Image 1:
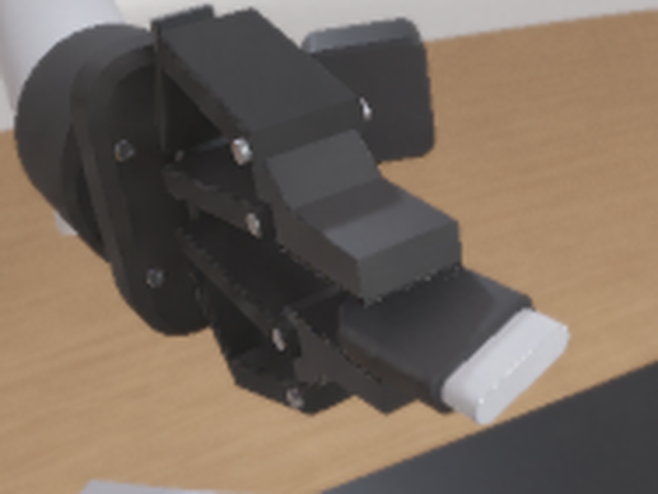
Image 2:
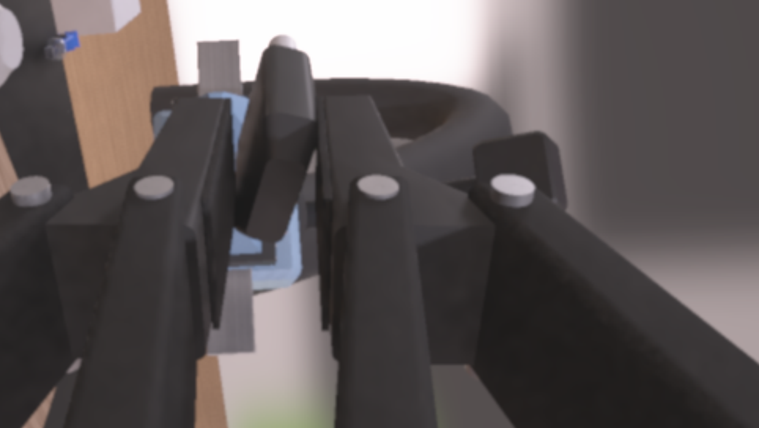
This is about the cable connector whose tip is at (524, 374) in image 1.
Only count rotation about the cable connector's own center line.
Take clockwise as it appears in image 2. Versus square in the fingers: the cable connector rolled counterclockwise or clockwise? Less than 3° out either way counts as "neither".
Clockwise
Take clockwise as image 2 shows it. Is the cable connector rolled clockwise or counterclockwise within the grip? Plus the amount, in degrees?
Clockwise, 16°
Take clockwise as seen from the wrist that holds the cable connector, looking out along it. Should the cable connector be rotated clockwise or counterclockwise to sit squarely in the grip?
Counterclockwise
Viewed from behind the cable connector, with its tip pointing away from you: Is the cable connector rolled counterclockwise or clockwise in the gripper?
Clockwise
